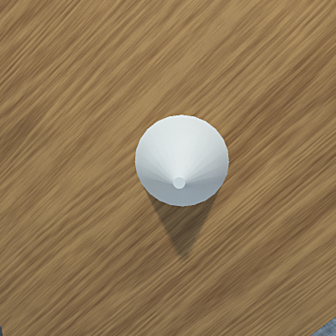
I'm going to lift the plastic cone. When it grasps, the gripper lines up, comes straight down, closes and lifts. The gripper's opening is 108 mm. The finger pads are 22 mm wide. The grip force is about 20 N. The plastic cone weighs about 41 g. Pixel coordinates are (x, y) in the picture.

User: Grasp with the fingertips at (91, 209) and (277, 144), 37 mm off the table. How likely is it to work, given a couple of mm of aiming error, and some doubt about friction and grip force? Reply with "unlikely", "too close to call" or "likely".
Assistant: too close to call
